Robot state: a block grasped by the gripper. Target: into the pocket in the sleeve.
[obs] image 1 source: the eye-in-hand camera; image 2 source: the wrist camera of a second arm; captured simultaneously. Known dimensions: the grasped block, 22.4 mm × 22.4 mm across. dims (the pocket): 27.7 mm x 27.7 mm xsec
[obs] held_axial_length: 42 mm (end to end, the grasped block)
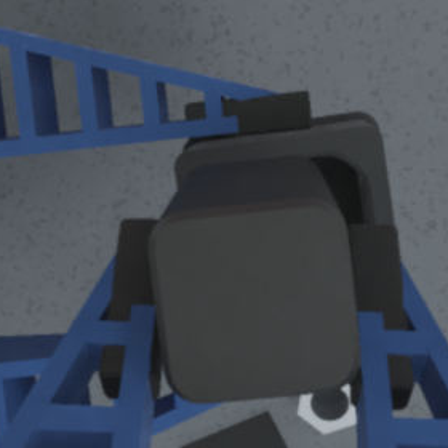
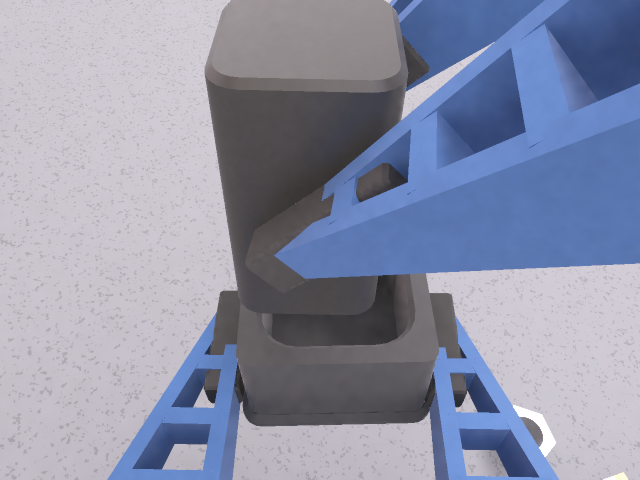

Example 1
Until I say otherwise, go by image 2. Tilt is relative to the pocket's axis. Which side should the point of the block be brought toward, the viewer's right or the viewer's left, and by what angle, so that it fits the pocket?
The viewer's right, 2°
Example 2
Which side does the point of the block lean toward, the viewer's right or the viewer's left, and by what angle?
The viewer's left, 2°
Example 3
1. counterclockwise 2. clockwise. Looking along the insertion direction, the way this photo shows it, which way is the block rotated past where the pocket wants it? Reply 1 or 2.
2
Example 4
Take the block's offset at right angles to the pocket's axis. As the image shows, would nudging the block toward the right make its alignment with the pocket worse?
No
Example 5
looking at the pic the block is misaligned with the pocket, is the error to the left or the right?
to the left
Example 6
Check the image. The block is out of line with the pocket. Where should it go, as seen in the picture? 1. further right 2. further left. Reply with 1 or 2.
1
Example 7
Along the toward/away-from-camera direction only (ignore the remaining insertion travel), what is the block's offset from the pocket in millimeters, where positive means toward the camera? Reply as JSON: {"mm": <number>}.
{"mm": 4.6}
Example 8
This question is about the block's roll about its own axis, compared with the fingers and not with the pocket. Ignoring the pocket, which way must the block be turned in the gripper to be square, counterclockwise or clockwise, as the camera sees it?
It must be turned clockwise in the gripper.
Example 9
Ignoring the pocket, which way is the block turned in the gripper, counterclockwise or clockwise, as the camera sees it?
It's turned counterclockwise in the gripper.
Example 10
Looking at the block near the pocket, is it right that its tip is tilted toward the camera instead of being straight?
Yes
